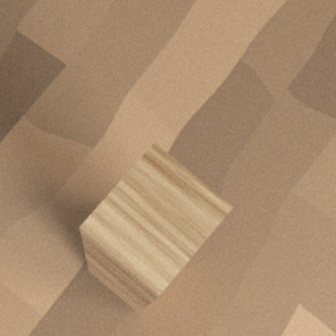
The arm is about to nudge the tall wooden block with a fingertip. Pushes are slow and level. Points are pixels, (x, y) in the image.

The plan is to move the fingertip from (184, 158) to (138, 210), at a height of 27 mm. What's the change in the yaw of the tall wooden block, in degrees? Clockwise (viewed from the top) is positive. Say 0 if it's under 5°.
-23
